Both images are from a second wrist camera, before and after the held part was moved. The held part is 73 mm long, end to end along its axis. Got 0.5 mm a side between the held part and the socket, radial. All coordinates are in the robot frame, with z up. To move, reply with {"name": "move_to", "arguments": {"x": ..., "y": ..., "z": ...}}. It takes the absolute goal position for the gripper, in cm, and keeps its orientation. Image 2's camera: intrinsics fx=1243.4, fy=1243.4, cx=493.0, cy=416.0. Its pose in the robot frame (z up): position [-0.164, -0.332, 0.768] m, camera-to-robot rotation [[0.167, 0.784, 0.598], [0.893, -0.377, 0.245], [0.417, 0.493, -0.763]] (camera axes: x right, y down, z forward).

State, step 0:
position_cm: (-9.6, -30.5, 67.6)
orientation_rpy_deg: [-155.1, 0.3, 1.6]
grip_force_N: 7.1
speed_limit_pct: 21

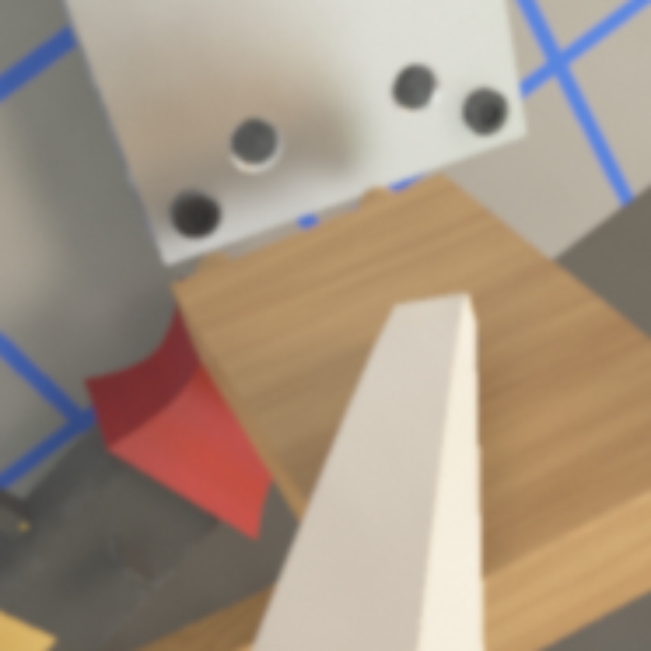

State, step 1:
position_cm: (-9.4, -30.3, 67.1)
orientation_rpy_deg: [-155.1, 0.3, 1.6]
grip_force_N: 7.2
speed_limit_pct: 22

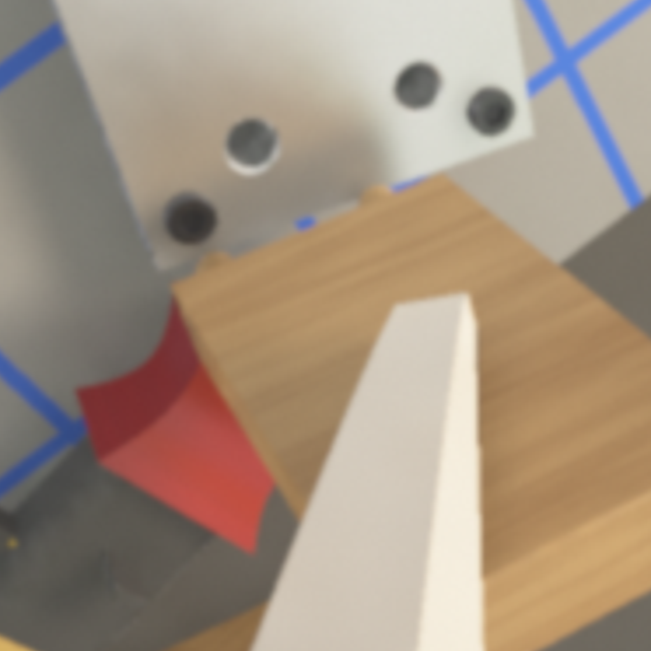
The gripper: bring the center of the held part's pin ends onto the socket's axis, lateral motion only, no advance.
{"name": "move_to", "arguments": {"x": -10.6, "y": -29.4, "z": 67.1}}
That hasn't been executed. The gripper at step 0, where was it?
(-9.6, -30.5, 67.6)
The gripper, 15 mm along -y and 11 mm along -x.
{"name": "move_to", "arguments": {"x": -10.5, "y": -31.8, "z": 67.1}}
